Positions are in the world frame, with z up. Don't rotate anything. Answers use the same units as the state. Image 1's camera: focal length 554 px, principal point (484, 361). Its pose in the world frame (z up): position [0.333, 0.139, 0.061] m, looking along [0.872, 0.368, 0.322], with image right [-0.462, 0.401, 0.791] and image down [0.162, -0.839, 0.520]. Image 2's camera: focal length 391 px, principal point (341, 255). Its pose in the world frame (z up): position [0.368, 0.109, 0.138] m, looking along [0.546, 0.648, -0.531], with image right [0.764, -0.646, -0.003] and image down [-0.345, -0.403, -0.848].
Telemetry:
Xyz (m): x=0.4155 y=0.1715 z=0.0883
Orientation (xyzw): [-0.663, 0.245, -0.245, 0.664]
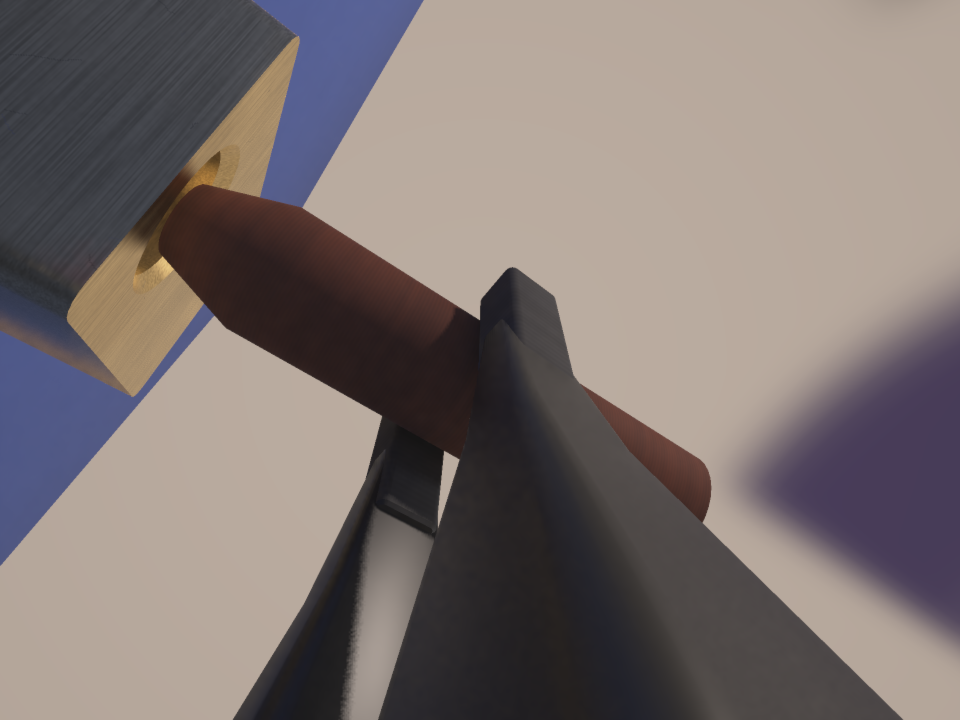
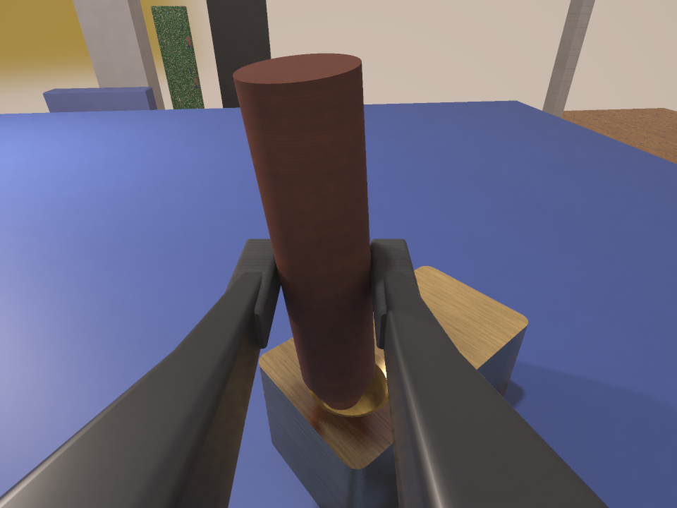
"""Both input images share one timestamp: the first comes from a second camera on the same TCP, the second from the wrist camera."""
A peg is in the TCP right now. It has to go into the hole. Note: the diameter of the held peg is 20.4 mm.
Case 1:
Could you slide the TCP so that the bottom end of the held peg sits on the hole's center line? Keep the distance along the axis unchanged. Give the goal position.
x=0.4212 y=0.1738 z=0.0883
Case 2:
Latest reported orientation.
[-0.663, 0.245, -0.245, 0.664]
